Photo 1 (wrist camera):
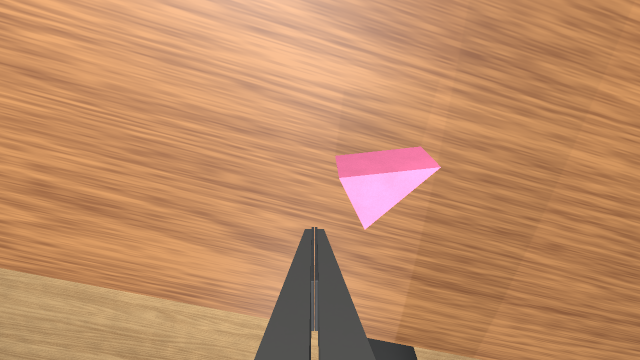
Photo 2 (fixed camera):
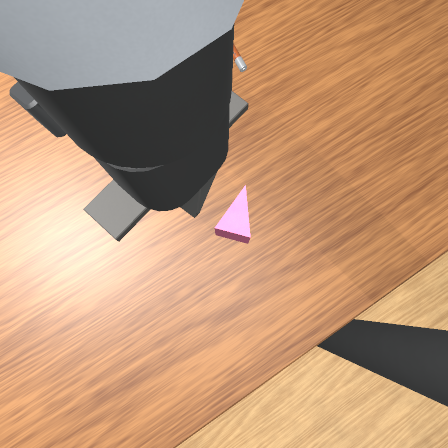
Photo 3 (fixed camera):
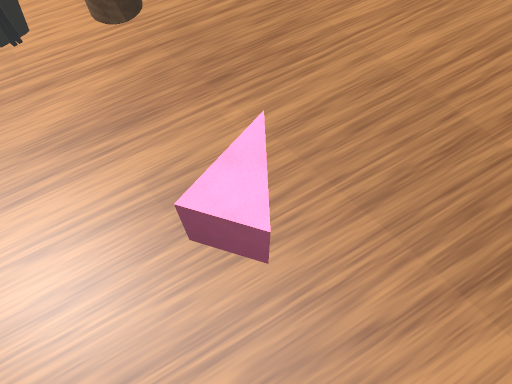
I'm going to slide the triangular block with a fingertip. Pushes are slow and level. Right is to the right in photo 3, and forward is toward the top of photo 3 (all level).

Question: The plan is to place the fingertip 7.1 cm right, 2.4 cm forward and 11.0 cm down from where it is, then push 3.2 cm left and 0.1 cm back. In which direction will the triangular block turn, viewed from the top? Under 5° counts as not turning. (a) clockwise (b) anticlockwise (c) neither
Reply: b
